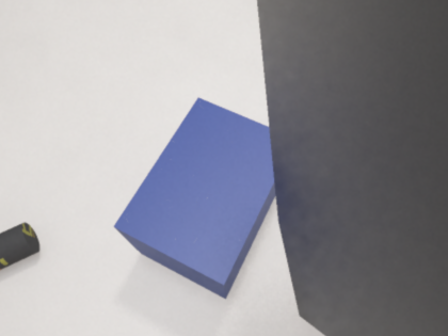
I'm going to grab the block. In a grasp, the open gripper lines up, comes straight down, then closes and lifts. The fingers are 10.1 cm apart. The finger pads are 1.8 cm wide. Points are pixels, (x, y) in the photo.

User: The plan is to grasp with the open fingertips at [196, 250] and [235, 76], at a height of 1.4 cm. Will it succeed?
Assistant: No.
